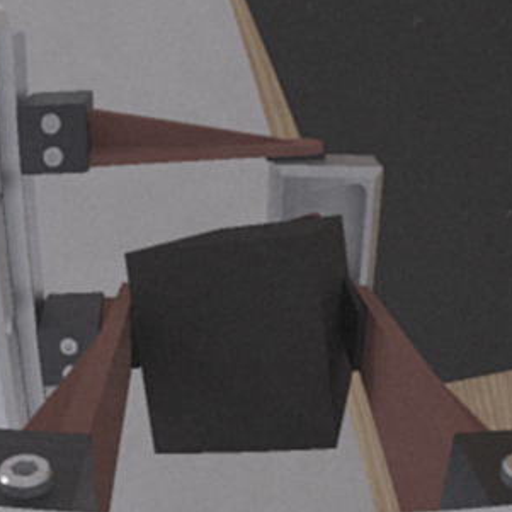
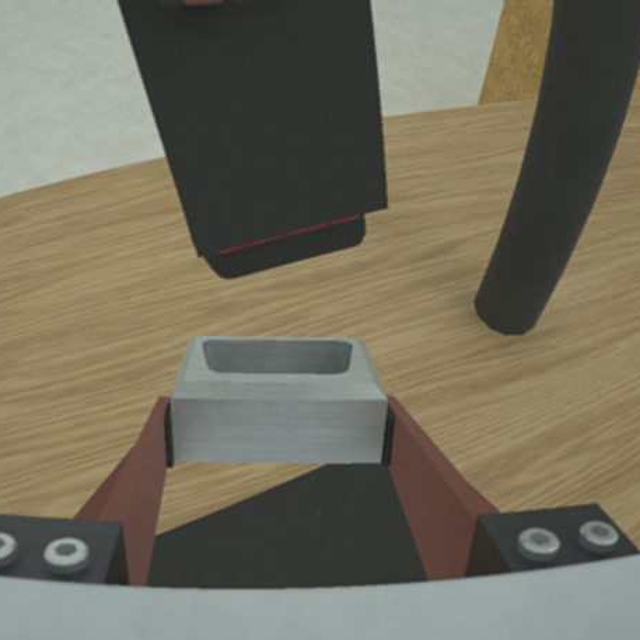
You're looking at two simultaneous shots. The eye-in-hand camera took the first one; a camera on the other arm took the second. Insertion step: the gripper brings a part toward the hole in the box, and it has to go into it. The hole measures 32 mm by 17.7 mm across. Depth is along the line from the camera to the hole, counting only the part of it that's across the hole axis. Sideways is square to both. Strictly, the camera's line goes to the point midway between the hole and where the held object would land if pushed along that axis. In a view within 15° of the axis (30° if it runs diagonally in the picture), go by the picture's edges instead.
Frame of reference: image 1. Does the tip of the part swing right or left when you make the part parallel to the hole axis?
Left

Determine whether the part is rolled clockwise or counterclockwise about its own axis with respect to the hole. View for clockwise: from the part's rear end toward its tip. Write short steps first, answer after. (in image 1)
Across its tip, its midline runs from (287, 219) to (302, 345)
Matched to the hole, that would run from (299, 219) to (291, 345)
So it's rolled about 11° counterclockwise
Final answer: Counterclockwise

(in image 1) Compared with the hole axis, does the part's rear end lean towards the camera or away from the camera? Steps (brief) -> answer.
Tip at (295, 283)
50 mm back along its center line: (242, 338)
If it were straight, that would be at (328, 399)
The difference has a component of 77.9 px towards the camera
At about 5.48 px/mm, that's 77.9 / 5.48 = 14.2 mm
Its rear end leans asin(14.2 / 50) = 16° that way, so its tip points away from the camera
Final answer: Towards
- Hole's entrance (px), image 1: (329, 244)
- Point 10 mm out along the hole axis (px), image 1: (335, 257)
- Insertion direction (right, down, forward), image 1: [0.00, -0.27, 0.96]
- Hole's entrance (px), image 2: (277, 355)
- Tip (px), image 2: (284, 241)
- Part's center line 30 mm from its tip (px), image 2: (249, 71)
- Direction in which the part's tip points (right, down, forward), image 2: [0.20, 0.78, 0.59]
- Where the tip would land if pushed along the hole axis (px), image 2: (281, 380)
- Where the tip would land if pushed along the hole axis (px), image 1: (284, 245)

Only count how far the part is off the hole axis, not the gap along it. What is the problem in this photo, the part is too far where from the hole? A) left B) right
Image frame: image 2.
B

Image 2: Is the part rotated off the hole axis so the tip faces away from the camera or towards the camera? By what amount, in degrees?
Away, 17 degrees

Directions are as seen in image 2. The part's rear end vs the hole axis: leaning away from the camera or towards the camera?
Towards
